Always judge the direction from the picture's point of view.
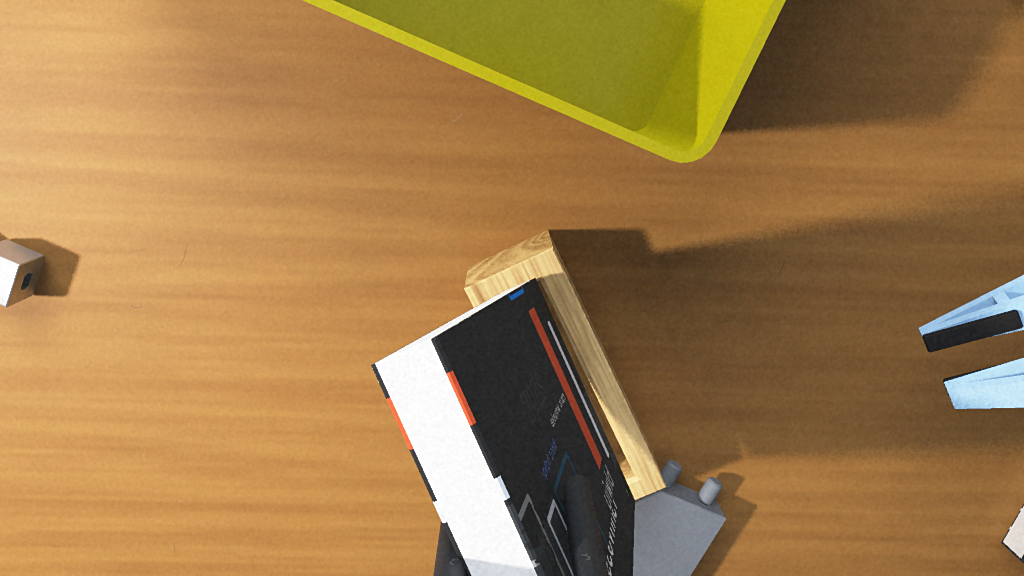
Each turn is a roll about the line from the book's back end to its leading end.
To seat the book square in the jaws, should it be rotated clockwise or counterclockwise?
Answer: Clockwise
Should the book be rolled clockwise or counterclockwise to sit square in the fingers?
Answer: Clockwise
